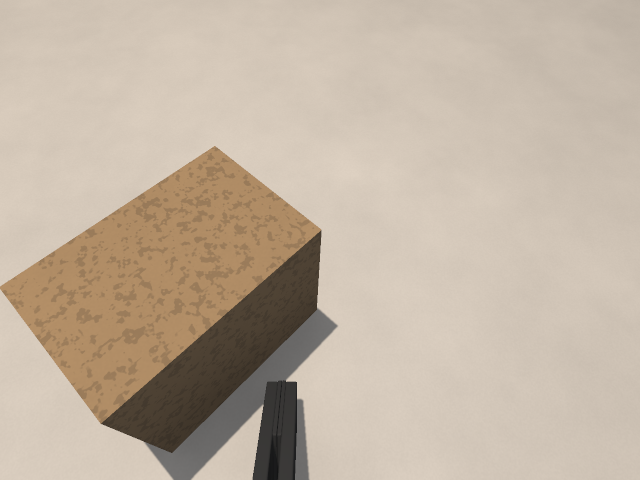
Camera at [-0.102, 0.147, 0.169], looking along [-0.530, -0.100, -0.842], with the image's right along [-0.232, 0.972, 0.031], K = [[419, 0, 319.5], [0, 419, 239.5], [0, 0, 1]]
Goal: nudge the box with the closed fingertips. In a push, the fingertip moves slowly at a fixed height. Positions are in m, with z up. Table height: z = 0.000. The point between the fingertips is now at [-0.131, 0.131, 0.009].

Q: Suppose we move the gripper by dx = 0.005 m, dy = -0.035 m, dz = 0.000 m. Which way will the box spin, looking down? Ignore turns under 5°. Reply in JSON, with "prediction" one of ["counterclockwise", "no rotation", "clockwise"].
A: {"prediction": "clockwise"}

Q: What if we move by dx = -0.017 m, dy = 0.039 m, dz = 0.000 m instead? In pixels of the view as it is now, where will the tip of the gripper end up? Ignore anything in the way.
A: [395, 382]
